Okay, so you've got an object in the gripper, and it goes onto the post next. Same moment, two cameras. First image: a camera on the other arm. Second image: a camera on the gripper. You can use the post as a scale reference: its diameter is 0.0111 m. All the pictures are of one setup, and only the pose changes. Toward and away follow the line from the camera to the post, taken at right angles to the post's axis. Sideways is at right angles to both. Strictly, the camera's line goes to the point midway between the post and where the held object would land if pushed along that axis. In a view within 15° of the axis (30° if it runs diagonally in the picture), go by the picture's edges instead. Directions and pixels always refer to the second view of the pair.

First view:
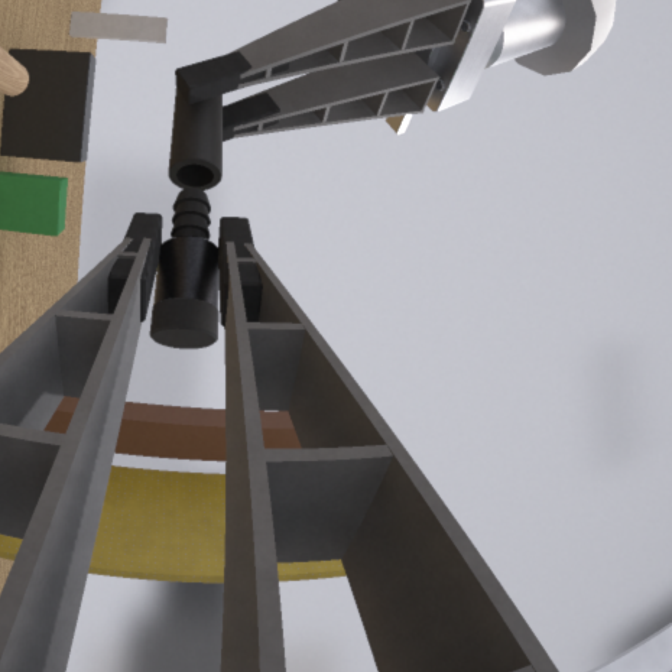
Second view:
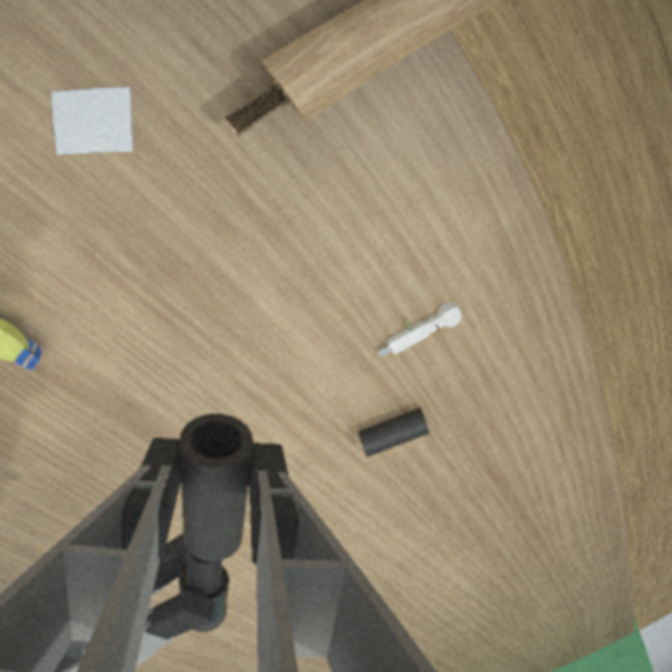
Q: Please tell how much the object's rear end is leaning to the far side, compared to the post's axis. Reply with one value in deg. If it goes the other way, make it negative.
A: 0
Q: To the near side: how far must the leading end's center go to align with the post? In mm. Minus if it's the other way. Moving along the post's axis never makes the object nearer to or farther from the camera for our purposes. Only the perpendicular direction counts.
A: 0
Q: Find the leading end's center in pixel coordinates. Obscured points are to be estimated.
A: (212, 536)

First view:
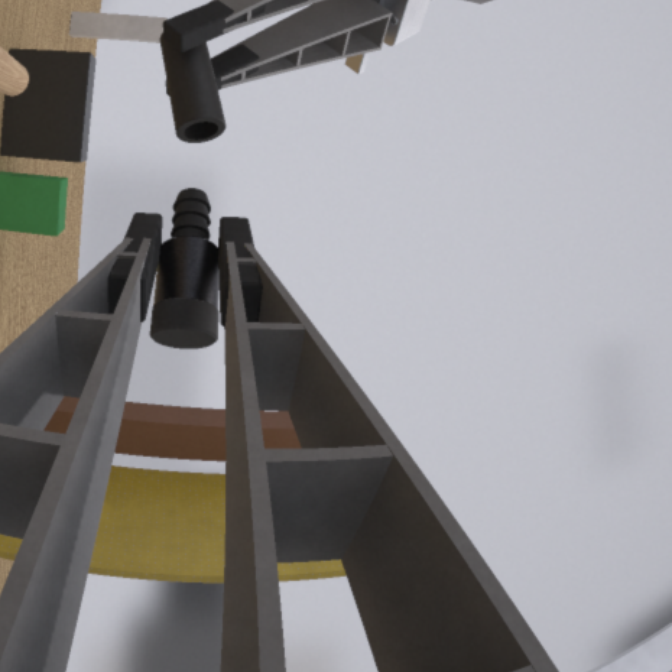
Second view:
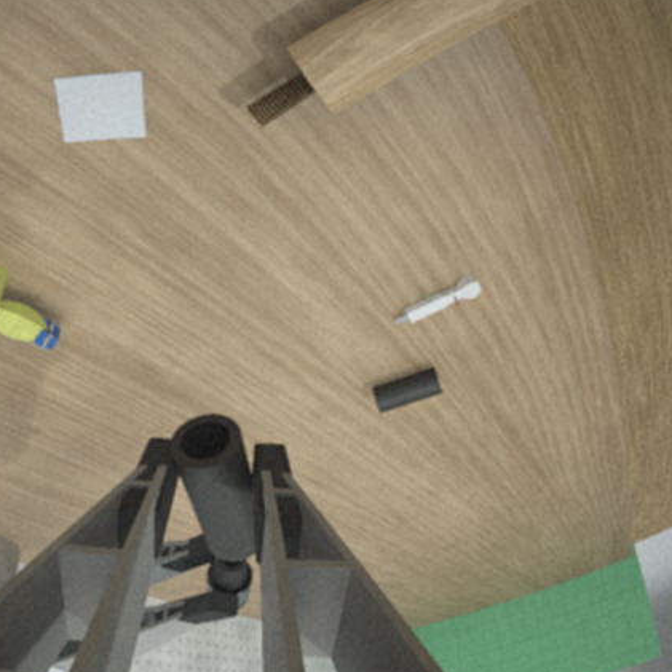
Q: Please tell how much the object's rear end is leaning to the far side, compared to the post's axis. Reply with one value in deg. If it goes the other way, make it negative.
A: +11
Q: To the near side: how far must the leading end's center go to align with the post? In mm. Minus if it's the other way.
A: -2
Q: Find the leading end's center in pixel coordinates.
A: (236, 536)

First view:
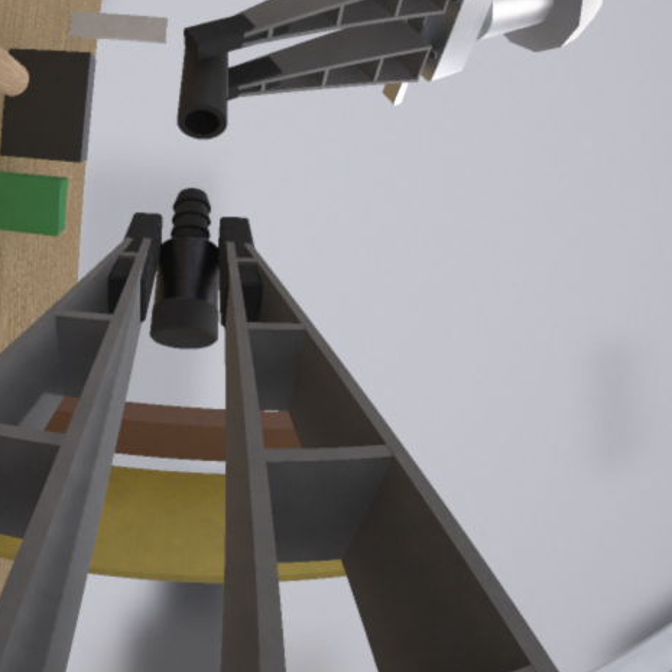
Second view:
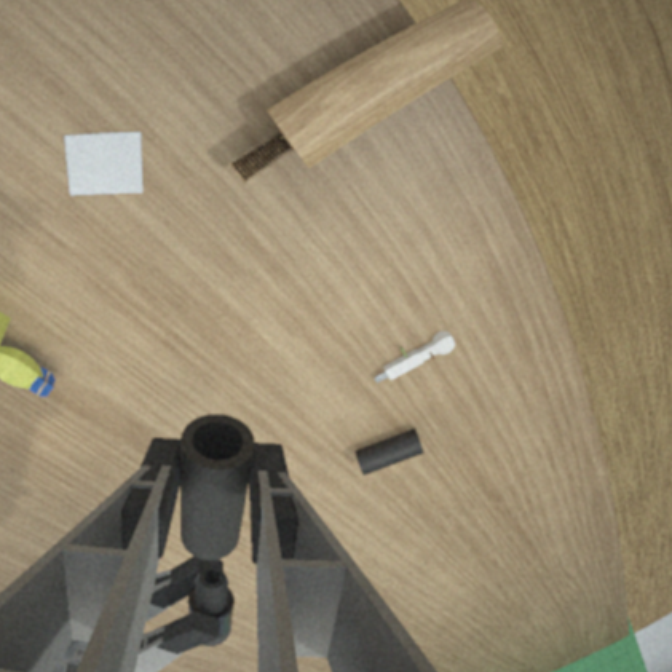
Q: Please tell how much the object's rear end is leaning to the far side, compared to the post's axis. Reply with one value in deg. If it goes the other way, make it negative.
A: -1
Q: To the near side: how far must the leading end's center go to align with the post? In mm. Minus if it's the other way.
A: -2
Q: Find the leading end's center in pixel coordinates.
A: (210, 535)

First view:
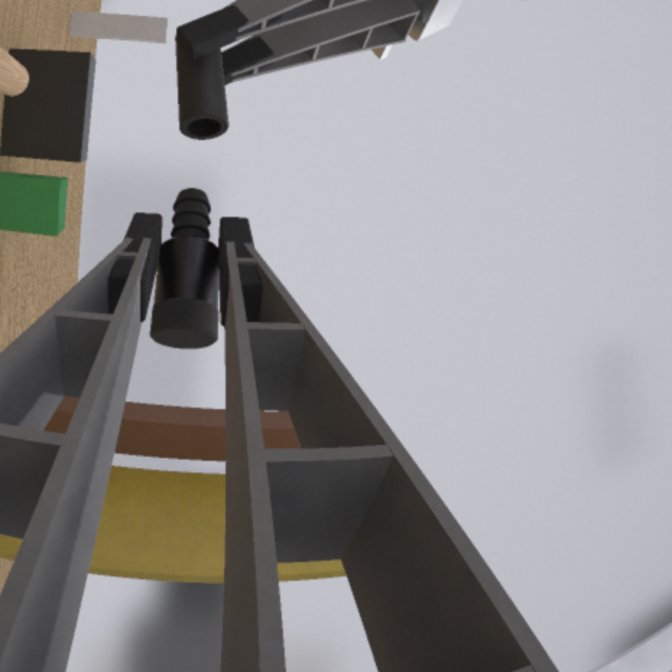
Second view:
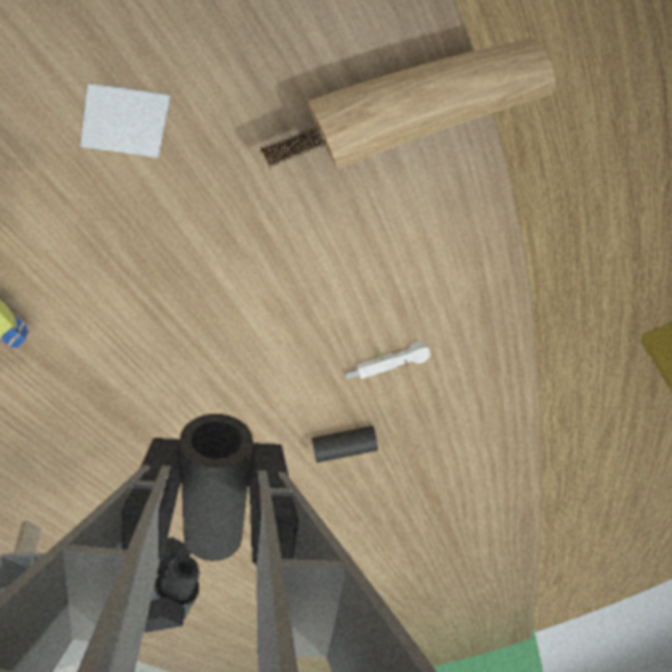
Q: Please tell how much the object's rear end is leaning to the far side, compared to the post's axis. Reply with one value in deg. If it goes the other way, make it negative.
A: +1
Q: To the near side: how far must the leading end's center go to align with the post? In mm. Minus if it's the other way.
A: -2
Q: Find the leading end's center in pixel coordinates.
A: (212, 536)
